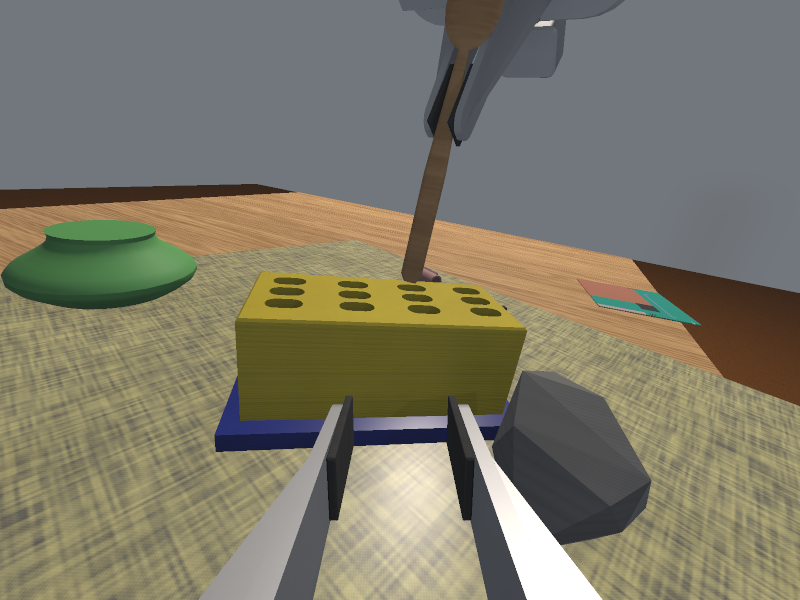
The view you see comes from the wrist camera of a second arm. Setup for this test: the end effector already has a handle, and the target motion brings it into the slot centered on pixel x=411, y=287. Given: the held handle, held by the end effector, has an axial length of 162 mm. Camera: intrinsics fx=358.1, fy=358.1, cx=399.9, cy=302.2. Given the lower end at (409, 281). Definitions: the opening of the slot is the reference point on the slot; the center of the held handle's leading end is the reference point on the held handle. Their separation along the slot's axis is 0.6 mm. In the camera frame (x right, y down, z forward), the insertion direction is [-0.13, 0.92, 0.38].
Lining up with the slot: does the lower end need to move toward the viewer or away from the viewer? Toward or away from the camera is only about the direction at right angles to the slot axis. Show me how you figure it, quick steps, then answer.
Lower end at (409, 281), slot at (411, 287)
Gap along the axis ≈ 0.6 mm
Pushed straight in, it lands at (409, 282)
Its miss has a component of 4.6 px away from the viewer
Scale that way ≈ 0.6 px/mm
Offset = 4.6 / 0.6 = 7.7 mm
Final answer: Toward

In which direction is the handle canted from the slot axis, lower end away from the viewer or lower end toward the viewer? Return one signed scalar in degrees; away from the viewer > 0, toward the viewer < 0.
-11

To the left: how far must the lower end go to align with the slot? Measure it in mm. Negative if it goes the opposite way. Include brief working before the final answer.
Lower end at (409, 281), slot at (411, 287)
Gap along the axis ≈ 0.6 mm
Pushed straight in, it lands at (409, 282)
Its miss has a component of 3.0 px to the left
Scale that way ≈ 1.79 px/mm
Offset = 3.0 / 1.79 = 1.7 mm
Final answer: -1.7

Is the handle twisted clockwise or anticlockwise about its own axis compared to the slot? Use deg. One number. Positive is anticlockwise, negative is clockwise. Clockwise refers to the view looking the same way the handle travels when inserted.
-26

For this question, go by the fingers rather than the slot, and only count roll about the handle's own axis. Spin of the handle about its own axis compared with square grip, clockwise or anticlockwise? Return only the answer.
Anticlockwise

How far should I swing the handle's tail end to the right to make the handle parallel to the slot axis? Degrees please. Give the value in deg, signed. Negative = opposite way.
-5

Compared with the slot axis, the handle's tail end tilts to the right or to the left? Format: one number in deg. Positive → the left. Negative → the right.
-5
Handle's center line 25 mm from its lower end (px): (419, 238)
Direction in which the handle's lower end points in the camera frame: [-0.22, 0.95, 0.20]
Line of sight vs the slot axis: 70°
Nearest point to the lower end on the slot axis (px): (411, 286)
